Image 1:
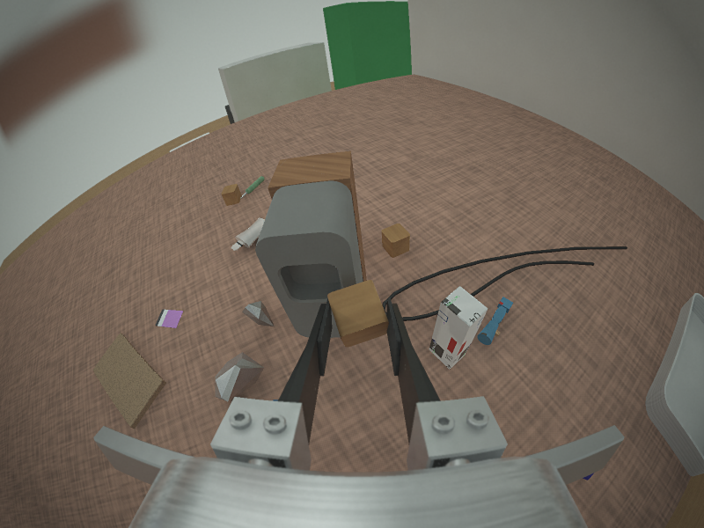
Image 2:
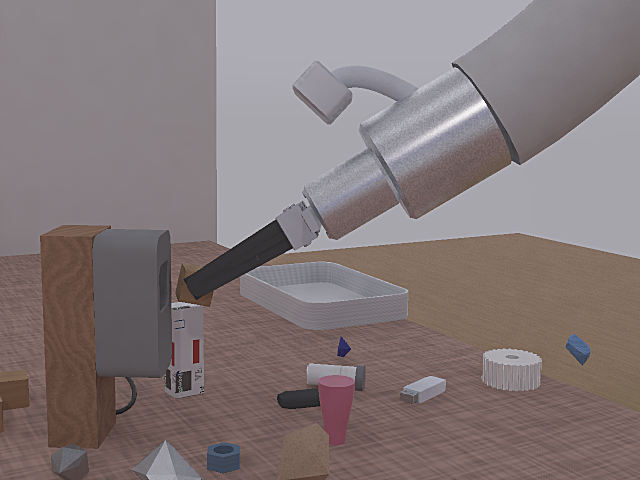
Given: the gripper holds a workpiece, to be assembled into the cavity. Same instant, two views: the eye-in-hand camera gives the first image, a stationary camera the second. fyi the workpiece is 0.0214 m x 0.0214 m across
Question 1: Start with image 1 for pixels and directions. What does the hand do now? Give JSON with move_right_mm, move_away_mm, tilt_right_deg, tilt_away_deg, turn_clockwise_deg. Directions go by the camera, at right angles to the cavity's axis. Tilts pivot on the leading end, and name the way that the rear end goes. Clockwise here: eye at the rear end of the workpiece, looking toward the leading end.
{"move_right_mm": -19.5, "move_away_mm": 2.3, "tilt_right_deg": -19, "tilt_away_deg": -9, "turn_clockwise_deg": 1}
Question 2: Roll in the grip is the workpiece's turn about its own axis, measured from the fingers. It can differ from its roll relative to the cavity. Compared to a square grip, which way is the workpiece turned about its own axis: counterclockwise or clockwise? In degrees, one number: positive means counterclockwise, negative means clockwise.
4
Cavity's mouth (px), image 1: [312, 285]
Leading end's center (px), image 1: [351, 295]
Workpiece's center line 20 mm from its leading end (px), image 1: [365, 334]
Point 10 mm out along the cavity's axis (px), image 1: [310, 301]
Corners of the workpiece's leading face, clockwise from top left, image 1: [326, 293], [372, 278], [373, 296], [333, 310]
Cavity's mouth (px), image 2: [164, 286]
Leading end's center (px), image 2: [180, 282]
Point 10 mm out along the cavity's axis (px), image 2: [180, 286]
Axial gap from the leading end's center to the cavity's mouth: 6.3 mm
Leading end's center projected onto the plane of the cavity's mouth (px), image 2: [170, 282]
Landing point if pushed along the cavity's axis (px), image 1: [352, 284]
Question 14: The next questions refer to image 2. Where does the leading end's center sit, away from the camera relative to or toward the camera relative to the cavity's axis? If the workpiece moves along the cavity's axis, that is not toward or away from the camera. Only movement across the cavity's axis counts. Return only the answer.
Away
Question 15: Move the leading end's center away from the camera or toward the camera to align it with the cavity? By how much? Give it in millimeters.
Toward, 19.4 mm
